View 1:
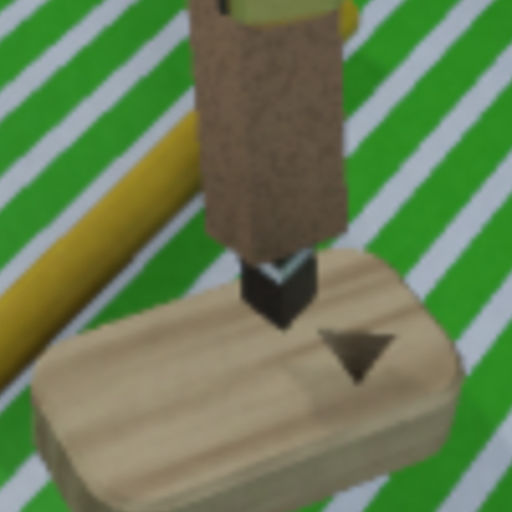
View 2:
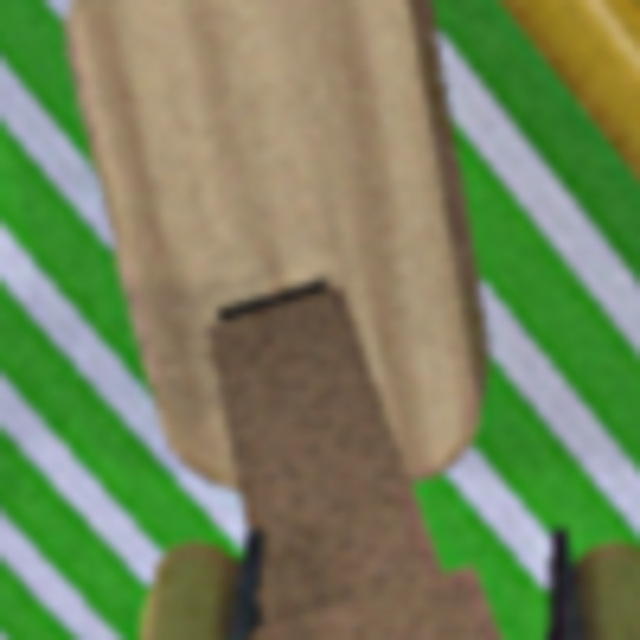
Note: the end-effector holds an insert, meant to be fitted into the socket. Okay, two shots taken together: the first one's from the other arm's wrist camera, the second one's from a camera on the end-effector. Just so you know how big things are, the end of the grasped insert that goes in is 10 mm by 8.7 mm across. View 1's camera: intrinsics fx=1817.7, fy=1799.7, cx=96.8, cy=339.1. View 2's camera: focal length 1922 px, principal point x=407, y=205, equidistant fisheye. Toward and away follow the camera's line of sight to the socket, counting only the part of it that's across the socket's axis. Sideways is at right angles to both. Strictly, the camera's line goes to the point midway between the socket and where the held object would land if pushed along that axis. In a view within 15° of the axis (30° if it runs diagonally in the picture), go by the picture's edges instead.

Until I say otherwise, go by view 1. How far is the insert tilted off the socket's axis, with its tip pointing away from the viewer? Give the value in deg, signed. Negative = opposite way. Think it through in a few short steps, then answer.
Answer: If it were straight, the insert would be seen about 42° from end-on
It's seen about 58° from end-on
Its back end leans 58 - 42 = 16° away from the viewer, so its tip points toward the viewer
Final answer: -16
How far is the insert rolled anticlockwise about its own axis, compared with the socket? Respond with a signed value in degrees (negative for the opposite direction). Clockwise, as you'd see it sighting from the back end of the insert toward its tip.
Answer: 4
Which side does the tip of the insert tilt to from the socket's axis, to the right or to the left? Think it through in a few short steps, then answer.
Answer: Tip at x=281, y=311
30 mm back along its center line: x=269, y=105
If it were straight, that would be at x=304, y=146
The difference has a component of 42.9 px to the left
At about 8.32 px/mm, that's 42.9 / 8.32 = 5.2 mm
Its back end leans asin(5.2 / 30) = 10° that way, so its tip points to the right
Final answer: Right
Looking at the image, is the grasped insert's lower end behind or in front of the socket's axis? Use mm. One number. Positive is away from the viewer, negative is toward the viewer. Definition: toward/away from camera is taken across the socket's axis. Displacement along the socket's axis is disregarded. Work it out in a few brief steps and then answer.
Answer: View 1: tip at x=281, y=311, socket at x=357, y=348
View 2: tip at x=280, y=319, socket at x=268, y=379
Let g be the gap along the axis, d the offset away from view 1's camera, and s the offset to the right in view 1
s ≈ -10.7 mm
In view 1 it looks 3.0 mm out along the axis: 0.66 g + 0.75 d + 0.02 s = 3.0
In view 2 it looks -1.2 mm across the axis (right is positive): 1.0 d - 0.09 s = -1.2
Solving: g = 7.3 mm, d = -2.2 mm
Final answer: -2.2
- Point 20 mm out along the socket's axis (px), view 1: x=376, y=247
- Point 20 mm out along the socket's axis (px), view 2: x=220, y=492
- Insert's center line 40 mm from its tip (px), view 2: x=347, y=563
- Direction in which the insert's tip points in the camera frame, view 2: [-0.17, -0.37, 0.91]
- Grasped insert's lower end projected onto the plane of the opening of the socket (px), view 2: x=296, y=282
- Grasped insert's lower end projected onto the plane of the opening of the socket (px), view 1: x=276, y=347
